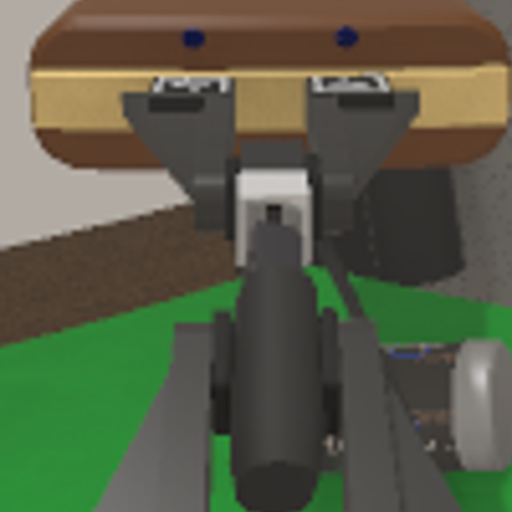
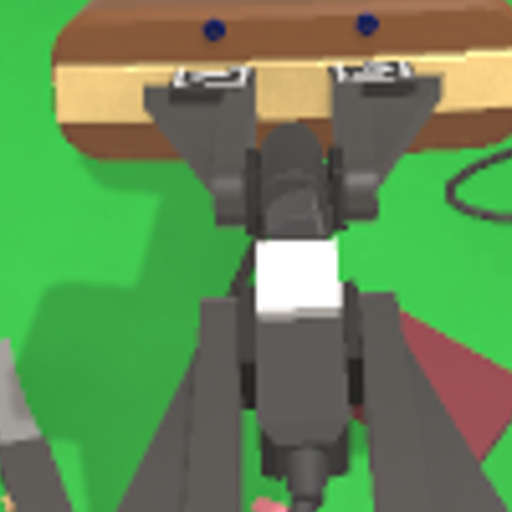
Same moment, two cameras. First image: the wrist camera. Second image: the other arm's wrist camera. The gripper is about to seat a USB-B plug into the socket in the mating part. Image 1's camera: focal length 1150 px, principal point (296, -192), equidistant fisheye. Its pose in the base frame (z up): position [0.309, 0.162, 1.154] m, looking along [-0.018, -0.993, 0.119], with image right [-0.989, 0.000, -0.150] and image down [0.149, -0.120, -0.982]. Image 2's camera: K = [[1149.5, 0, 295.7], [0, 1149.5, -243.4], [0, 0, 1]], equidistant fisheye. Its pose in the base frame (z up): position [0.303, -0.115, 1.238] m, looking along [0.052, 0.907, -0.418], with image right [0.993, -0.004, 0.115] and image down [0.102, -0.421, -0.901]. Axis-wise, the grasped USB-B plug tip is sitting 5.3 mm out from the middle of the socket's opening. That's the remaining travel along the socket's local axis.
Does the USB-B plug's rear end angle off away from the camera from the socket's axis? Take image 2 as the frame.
Yes

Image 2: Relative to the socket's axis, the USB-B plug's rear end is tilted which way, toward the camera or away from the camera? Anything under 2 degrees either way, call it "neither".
Away

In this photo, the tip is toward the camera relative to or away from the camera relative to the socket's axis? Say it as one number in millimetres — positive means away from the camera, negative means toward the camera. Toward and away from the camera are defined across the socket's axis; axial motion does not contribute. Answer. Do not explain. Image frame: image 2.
0

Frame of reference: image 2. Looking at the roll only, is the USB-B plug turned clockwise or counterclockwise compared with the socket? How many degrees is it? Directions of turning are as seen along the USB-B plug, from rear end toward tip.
Clockwise, 13 degrees

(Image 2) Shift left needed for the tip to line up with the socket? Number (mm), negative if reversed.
0
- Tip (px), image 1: (274, 242)
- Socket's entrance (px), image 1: (274, 230)
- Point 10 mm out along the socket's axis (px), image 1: (274, 254)
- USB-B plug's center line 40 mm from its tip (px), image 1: (276, 456)
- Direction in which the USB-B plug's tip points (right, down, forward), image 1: [-0.02, -0.35, 0.94]
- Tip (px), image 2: (296, 244)
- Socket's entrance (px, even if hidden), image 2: (297, 269)
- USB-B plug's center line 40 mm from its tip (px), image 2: (294, 160)
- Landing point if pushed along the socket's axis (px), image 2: (297, 269)
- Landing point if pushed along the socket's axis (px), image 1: (274, 230)
